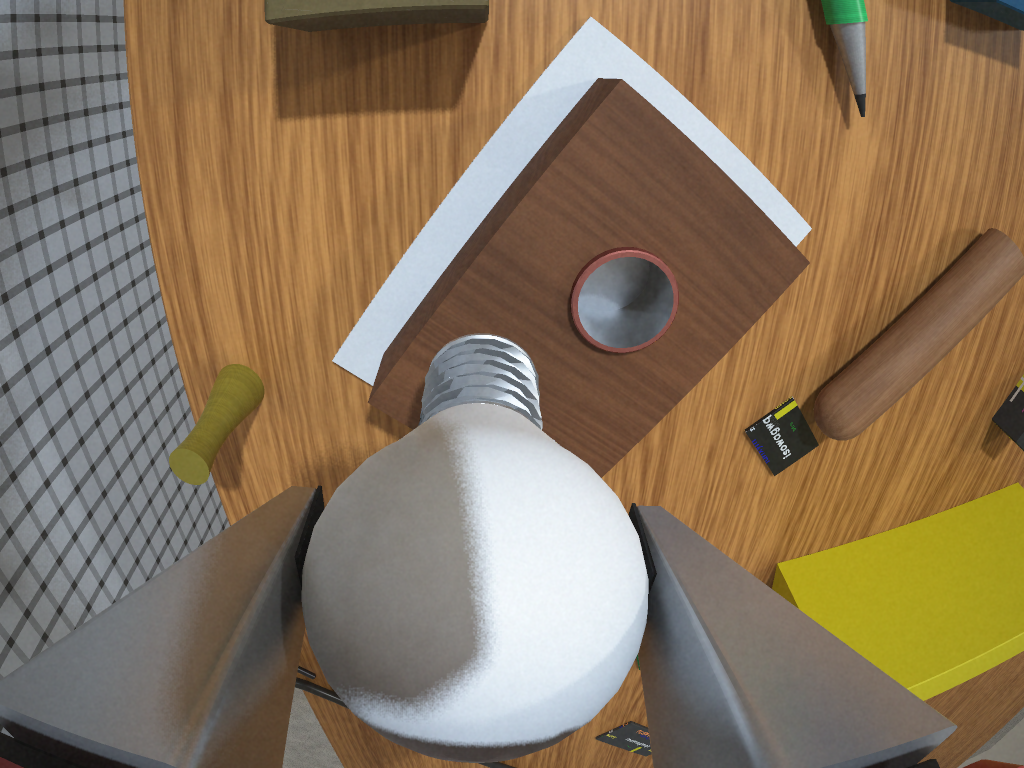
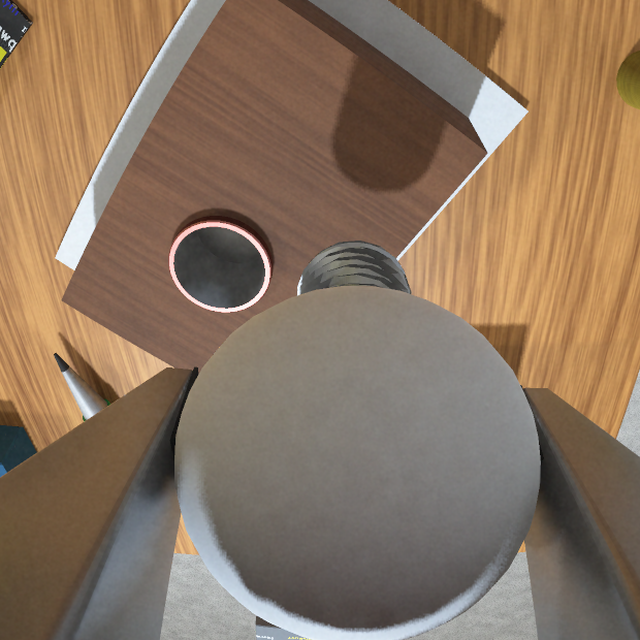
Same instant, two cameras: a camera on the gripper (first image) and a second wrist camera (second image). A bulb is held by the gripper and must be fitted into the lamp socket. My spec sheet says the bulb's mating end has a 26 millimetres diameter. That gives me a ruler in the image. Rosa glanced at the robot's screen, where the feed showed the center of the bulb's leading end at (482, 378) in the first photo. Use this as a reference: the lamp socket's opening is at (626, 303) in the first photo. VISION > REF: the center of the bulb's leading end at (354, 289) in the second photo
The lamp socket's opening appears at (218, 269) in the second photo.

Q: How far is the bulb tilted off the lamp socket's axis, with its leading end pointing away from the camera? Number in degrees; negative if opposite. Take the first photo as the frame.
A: -5
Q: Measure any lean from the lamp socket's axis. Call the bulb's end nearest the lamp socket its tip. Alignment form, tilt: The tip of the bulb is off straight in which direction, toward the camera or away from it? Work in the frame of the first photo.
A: The tip is off straight by 5° toward the camera.
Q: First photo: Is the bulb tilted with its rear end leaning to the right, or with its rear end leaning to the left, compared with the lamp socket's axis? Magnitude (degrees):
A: 3° left
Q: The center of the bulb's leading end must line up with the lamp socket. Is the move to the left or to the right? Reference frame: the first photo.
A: Right
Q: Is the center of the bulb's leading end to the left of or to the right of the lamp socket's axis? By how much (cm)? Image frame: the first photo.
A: 3.92 cm left
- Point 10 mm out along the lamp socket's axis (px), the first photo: (635, 319)
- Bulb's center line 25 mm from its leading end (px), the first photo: (479, 452)
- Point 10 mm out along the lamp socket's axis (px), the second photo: (211, 288)
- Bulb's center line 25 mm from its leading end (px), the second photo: (354, 348)
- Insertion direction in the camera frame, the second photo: [-0.04, -0.49, 0.87]
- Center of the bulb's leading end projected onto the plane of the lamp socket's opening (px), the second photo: (355, 240)
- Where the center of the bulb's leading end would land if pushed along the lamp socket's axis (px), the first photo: (482, 333)
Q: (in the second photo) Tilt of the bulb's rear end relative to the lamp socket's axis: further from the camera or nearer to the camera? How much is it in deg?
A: 6° nearer
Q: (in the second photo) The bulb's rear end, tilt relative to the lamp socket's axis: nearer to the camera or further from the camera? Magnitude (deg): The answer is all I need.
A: 6° nearer
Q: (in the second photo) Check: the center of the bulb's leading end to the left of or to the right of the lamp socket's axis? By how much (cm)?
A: 3.45 cm right
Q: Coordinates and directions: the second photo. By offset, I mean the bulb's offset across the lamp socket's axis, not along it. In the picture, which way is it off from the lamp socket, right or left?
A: right
